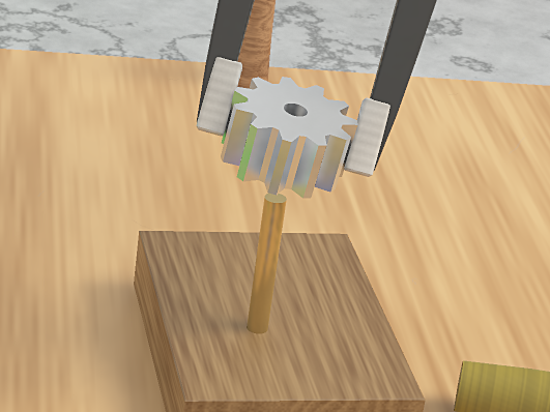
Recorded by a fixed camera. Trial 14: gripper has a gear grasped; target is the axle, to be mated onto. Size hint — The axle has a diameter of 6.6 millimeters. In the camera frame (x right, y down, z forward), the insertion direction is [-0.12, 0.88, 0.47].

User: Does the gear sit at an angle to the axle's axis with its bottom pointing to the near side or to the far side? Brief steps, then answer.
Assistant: If it were straight, the gear would be seen about 64° from end-on
It's seen about 59° from end-on
Its upper end leans 64 - 59 = 5° to the near side, so its bottom points to the far side
=> far side
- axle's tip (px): (275, 197)
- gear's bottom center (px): (280, 162)
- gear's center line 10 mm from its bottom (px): (288, 133)
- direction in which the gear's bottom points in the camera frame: [-0.23, 0.81, 0.54]
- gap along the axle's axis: 12.2 mm
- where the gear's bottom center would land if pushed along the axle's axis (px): (275, 199)
